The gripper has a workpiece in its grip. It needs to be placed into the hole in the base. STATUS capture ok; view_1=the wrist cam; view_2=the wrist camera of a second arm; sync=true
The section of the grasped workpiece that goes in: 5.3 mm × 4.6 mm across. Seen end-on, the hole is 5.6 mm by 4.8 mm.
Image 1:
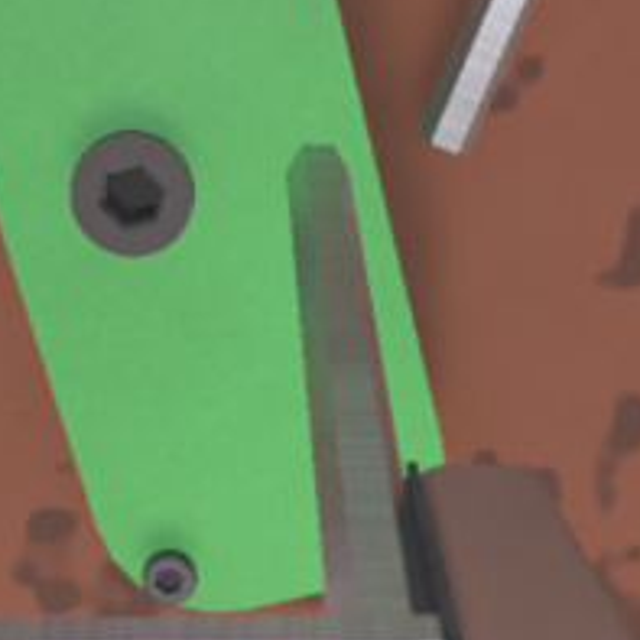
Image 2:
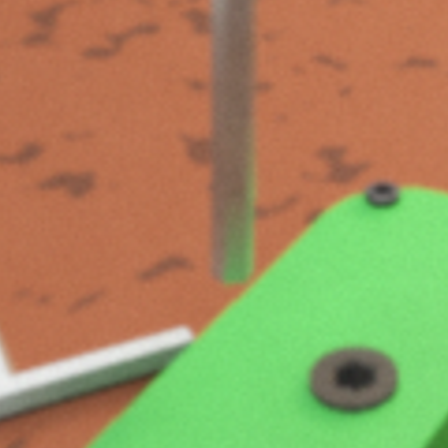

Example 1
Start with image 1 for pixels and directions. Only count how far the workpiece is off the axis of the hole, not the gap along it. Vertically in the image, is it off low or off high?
High

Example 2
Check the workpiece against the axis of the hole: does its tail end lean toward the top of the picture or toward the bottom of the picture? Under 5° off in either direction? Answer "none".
down

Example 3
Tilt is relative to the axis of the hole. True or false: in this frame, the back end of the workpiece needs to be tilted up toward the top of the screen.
True

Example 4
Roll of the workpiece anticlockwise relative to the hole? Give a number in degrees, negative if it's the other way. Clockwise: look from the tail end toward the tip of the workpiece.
-15

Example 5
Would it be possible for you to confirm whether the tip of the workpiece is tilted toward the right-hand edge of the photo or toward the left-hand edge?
It is tilted toward the left-hand edge.

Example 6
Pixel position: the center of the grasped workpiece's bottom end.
(317, 170)

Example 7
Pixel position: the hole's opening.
(131, 196)

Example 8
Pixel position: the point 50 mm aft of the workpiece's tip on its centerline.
(356, 459)

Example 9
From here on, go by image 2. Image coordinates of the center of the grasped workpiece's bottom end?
(232, 276)

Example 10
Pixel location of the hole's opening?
(354, 374)

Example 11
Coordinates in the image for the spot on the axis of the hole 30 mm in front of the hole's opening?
(347, 166)

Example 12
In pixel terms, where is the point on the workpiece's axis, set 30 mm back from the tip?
(234, 42)

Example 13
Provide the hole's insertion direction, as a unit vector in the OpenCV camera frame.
[-0.03, 0.79, 0.62]

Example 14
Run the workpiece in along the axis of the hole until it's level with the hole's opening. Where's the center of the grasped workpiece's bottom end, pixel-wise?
(237, 332)

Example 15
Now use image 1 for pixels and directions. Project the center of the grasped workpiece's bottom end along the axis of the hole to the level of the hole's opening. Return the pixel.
(315, 149)

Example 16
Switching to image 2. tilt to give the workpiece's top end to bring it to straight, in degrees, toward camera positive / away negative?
+7°

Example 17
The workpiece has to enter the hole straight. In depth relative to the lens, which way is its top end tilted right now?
Away from the lens
